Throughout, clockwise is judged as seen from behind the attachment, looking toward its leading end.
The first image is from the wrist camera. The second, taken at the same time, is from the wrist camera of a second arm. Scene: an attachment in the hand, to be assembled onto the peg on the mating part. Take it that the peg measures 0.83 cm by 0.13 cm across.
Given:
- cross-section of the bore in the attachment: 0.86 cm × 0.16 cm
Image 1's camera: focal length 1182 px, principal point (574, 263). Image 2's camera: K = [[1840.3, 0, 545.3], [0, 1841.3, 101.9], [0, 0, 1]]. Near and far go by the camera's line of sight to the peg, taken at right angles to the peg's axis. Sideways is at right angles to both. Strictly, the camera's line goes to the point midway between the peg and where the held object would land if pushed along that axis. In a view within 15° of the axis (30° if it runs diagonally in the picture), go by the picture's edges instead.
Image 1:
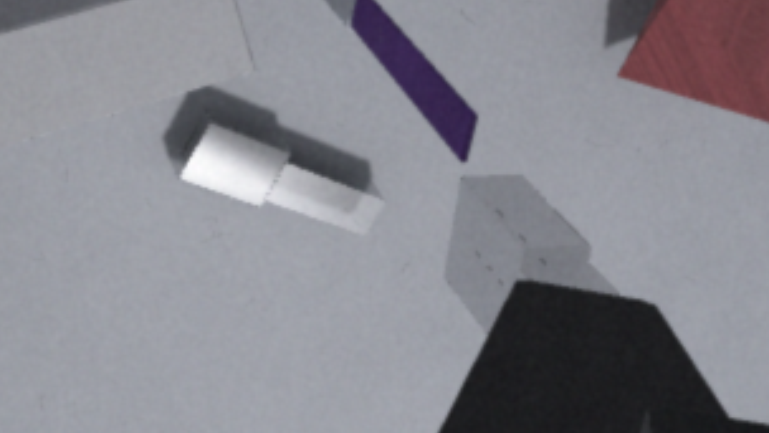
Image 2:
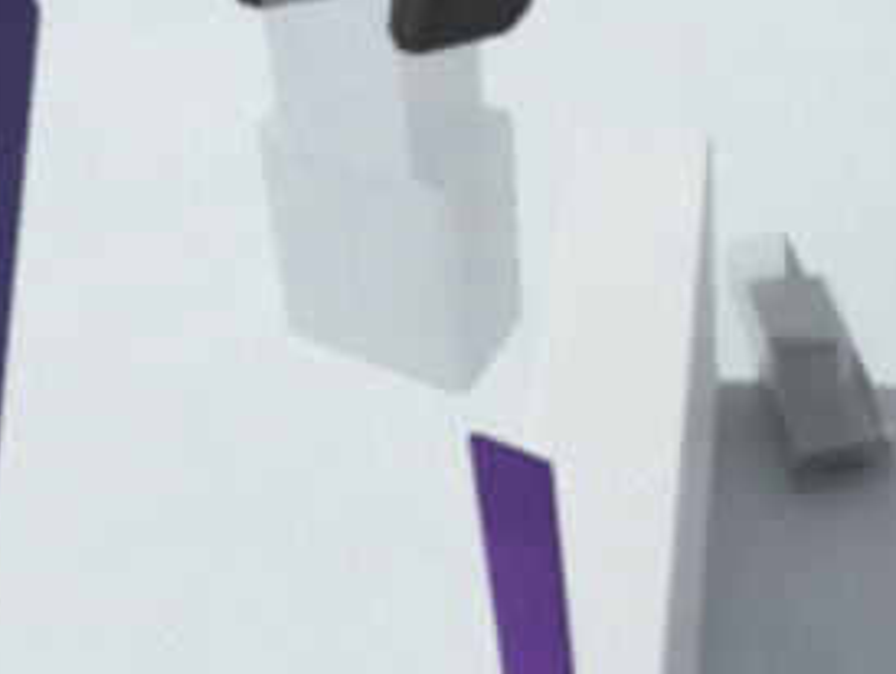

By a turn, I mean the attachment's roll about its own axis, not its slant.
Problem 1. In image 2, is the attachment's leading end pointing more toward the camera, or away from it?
away

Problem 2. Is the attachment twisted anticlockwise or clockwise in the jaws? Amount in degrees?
0.0 degrees
